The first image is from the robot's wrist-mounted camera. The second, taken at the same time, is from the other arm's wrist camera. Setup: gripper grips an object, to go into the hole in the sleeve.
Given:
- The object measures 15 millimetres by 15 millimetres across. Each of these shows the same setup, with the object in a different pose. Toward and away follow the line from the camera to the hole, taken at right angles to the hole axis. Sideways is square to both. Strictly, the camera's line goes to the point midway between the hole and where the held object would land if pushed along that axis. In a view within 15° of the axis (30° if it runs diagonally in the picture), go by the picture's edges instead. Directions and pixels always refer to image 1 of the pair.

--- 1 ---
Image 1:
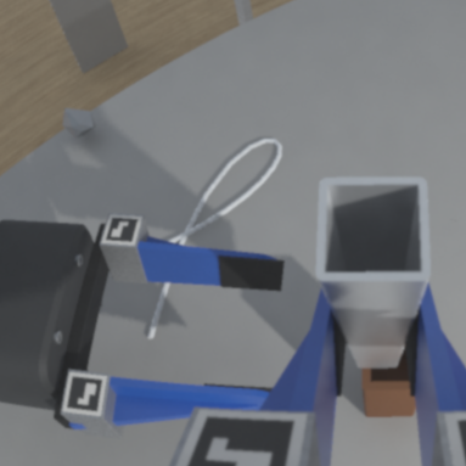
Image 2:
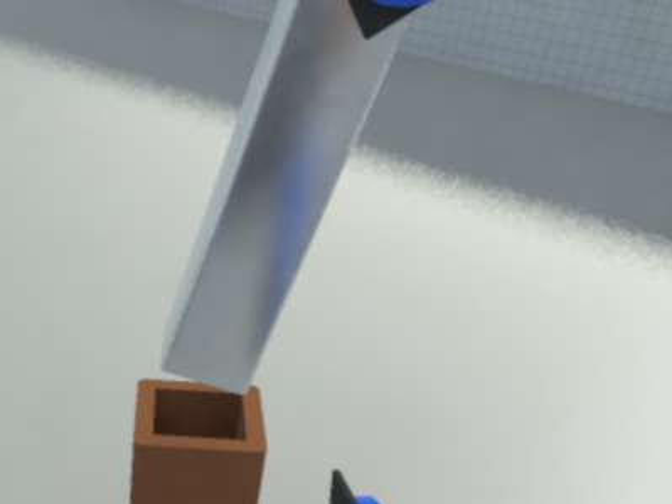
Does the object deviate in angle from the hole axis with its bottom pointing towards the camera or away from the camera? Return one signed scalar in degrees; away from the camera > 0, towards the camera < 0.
+14
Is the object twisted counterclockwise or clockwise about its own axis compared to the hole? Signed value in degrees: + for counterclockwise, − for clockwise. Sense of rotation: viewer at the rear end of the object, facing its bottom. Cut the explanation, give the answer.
-1
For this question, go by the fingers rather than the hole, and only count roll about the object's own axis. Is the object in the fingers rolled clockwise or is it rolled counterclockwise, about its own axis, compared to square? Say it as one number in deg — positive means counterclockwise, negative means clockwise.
0
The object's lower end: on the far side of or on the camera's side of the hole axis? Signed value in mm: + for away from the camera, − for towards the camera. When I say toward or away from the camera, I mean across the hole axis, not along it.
+0.2
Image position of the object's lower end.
(376, 347)
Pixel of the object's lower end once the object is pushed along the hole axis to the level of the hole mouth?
(376, 360)

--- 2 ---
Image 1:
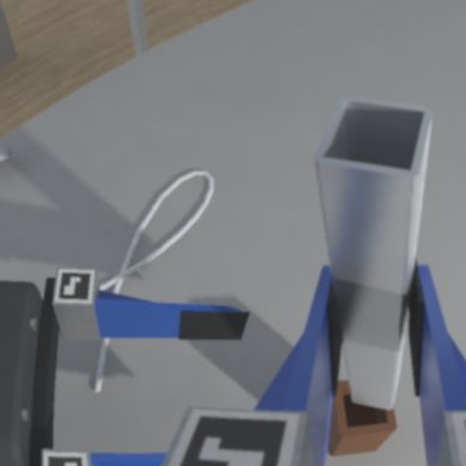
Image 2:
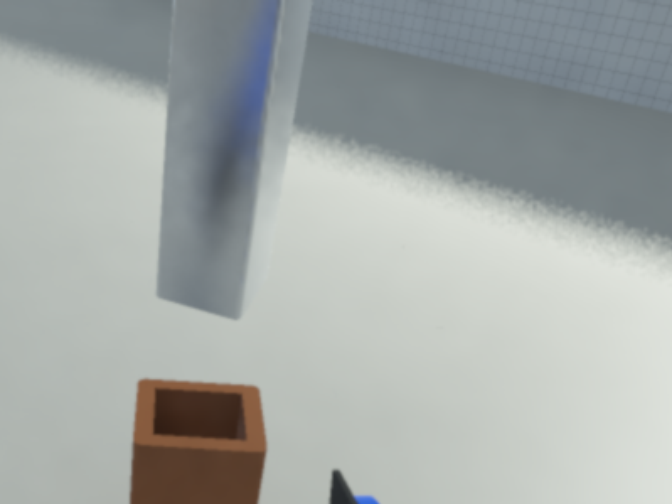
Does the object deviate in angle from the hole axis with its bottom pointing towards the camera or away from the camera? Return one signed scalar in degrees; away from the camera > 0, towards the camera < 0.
+6
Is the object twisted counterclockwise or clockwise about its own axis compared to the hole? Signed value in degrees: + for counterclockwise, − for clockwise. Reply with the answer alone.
-22
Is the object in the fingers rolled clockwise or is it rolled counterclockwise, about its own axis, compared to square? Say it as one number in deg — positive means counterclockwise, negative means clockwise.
-12
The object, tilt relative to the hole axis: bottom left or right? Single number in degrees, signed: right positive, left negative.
+8
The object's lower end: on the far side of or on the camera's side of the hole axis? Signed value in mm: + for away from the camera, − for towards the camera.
+0.1
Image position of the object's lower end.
(376, 386)
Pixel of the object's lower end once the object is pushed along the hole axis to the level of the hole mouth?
(365, 405)

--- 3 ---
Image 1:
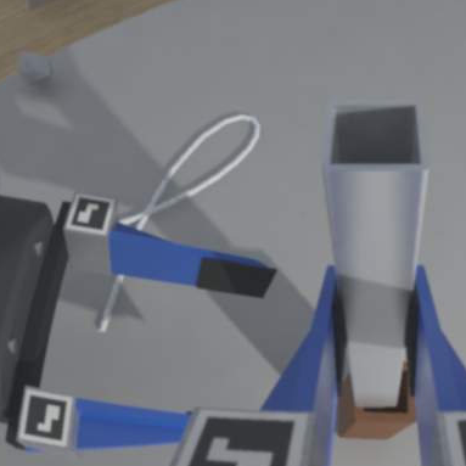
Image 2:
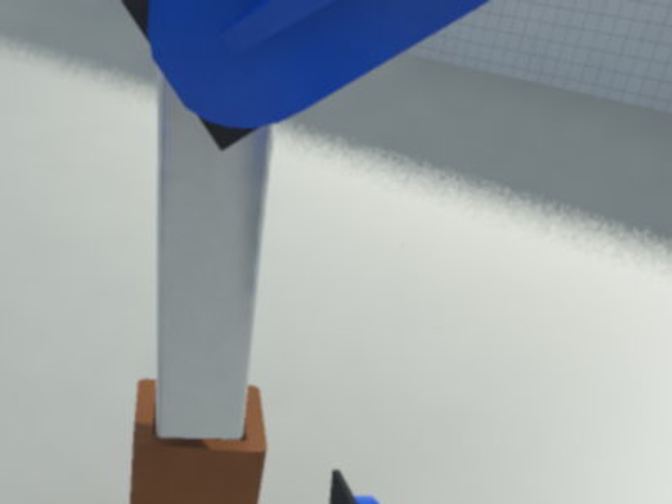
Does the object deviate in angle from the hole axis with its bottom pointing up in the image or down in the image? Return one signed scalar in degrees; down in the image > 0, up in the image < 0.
+3
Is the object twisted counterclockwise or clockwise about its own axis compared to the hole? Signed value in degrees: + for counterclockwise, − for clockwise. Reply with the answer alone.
0
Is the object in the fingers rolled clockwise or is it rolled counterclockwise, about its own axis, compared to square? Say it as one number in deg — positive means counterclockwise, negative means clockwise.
0
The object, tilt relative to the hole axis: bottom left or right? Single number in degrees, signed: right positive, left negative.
+11
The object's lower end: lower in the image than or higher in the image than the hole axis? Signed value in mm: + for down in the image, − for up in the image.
-0.4
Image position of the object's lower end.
(375, 386)
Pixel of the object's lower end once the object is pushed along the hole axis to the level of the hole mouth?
(373, 389)

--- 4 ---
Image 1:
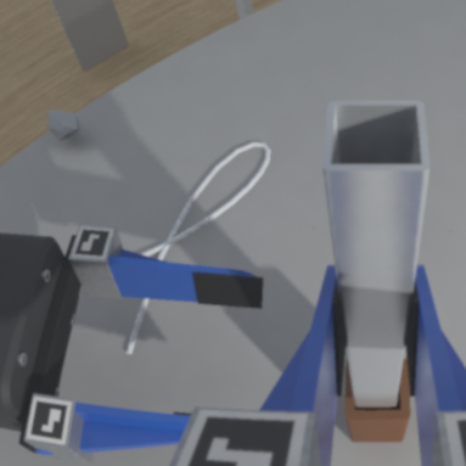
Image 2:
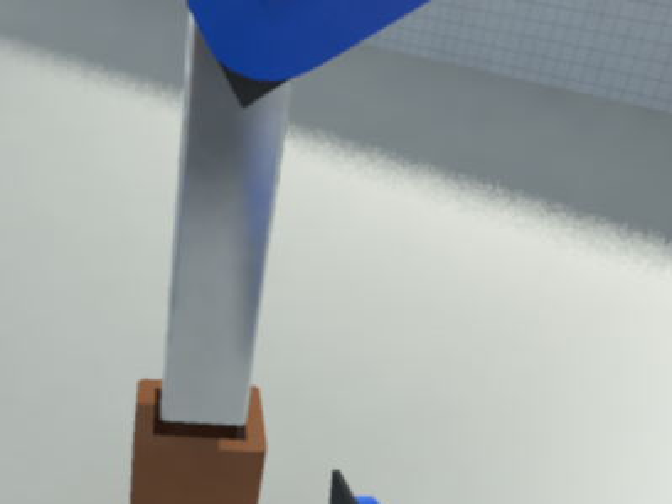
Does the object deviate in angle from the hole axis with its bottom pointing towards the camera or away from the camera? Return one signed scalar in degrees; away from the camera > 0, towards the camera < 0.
0
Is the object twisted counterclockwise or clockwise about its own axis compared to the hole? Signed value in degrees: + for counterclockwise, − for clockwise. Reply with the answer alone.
0
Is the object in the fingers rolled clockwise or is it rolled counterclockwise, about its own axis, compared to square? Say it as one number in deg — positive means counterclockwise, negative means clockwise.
0
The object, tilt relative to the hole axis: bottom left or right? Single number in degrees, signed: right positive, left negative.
0
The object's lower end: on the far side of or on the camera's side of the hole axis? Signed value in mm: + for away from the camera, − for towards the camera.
-0.3
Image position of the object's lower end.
(375, 386)
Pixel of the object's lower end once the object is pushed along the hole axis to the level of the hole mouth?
(375, 389)

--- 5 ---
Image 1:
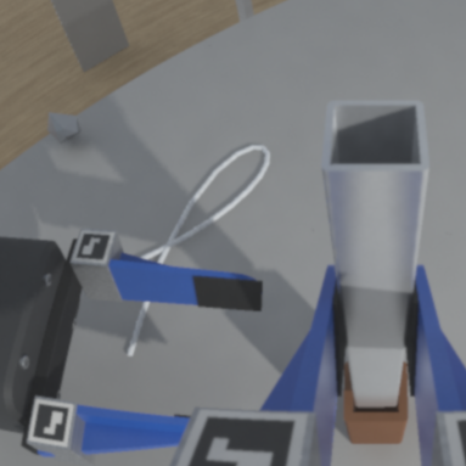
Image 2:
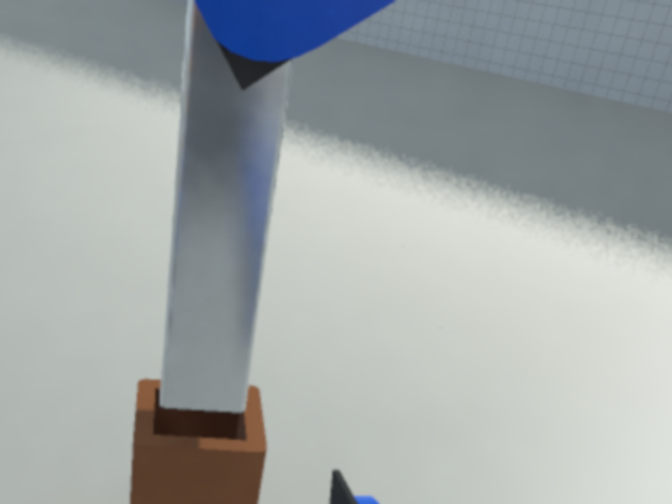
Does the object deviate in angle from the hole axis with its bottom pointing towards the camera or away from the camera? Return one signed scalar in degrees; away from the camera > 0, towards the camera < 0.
0
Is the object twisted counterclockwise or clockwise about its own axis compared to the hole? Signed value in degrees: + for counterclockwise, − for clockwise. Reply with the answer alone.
0
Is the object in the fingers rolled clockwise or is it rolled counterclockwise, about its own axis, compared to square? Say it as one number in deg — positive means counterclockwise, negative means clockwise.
0
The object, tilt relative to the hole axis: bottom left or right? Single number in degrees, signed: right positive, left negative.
0
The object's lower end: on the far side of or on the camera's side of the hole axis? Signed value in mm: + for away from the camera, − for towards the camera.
0.0
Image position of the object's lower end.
(375, 386)
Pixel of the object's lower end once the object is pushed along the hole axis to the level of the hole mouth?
(375, 390)

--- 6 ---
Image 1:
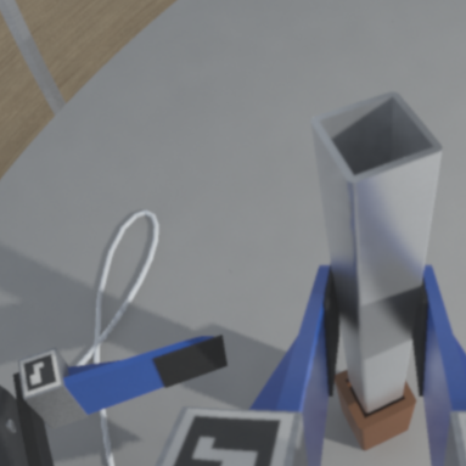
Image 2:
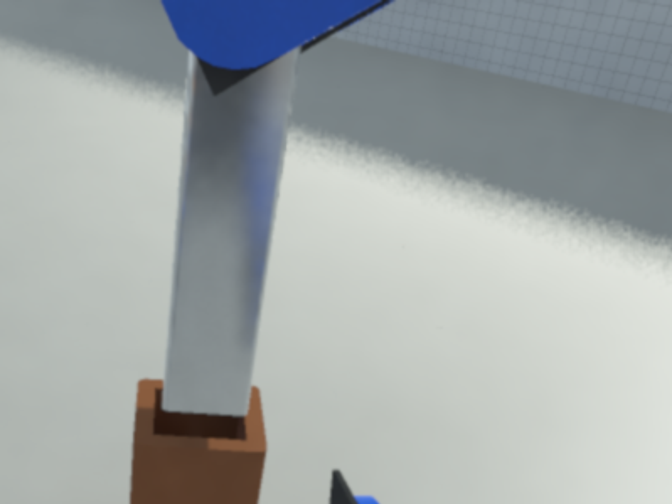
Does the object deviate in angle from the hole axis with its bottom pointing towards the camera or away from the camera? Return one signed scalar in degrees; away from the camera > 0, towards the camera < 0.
0
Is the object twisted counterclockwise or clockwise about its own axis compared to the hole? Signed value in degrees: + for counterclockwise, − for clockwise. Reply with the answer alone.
0
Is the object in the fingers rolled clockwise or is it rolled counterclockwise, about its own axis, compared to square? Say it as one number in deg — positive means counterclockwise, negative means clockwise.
+27
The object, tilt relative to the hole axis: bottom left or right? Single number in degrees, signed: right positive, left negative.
0
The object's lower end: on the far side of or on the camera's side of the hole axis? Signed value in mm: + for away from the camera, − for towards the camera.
-0.4
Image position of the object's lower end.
(375, 386)
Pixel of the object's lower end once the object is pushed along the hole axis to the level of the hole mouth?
(375, 390)
